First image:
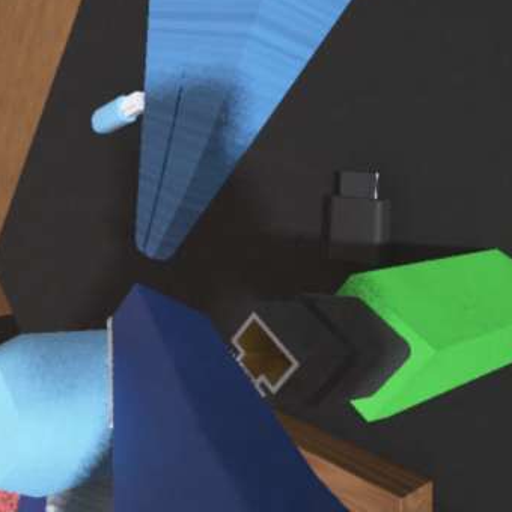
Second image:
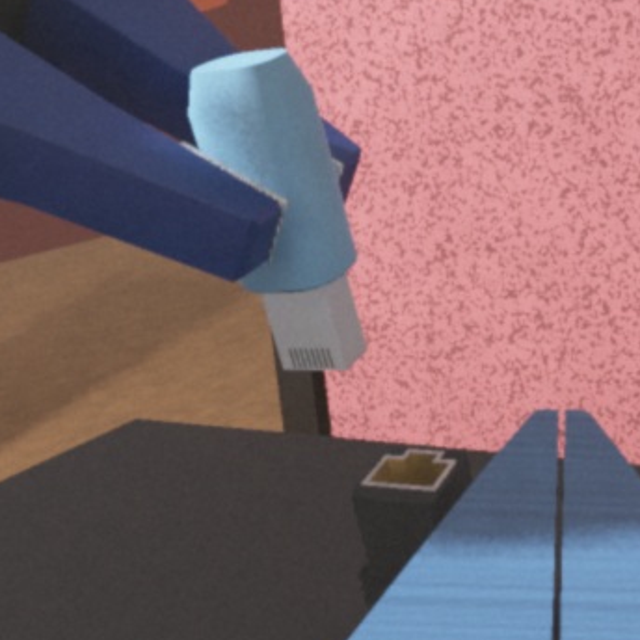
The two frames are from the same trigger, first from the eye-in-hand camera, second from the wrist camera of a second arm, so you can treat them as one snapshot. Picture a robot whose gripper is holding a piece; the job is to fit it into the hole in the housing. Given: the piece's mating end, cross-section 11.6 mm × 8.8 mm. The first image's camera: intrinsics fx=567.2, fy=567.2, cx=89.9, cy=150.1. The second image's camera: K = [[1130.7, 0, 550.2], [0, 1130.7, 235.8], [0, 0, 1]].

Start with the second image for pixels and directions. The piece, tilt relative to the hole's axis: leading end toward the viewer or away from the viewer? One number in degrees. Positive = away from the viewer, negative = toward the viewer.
-1

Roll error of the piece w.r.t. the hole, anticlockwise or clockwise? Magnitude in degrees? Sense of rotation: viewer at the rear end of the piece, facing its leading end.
0°

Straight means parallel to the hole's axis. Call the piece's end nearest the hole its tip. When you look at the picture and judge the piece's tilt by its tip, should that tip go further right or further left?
The tip should go further left.

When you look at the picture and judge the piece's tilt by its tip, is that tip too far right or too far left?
The tip is too far right.

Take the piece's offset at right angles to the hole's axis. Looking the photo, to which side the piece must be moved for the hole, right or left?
Right

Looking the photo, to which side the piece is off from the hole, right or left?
Left
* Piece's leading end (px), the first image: (231, 378)
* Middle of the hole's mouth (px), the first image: (263, 351)
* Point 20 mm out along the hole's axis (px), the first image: (202, 355)
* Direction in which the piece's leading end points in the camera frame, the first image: [0.74, 0.17, 0.65]
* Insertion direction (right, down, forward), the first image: [0.75, 0.19, 0.63]
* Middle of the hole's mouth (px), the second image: (409, 472)
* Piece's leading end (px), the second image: (326, 360)
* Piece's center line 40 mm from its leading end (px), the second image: (255, 117)
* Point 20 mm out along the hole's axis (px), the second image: (384, 365)
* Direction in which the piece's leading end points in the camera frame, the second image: [0.18, 0.92, 0.35]
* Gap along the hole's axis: 23 mm
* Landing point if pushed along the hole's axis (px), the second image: (357, 482)
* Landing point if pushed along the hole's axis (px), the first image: (301, 370)

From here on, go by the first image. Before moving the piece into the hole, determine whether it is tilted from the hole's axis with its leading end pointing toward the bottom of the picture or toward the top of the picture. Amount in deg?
Up, 2°
